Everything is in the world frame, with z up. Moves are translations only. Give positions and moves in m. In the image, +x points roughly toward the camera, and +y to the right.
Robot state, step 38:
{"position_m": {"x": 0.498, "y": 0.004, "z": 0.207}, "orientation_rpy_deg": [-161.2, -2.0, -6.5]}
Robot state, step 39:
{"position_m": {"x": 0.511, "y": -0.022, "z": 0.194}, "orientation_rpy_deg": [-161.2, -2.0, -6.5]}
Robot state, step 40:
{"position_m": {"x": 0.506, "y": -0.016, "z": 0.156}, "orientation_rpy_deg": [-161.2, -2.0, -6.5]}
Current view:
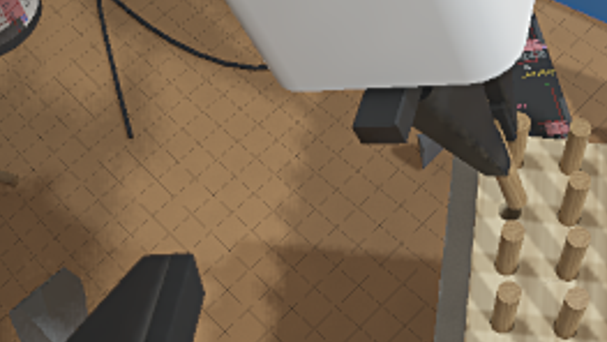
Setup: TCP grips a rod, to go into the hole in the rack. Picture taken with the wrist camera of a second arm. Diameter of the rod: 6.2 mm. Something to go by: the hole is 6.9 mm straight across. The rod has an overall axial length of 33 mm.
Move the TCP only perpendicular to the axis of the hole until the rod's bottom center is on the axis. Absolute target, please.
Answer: {"x": 0.506, "y": -0.017, "z": 0.156}

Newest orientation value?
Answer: [-161.2, -2.0, -6.5]
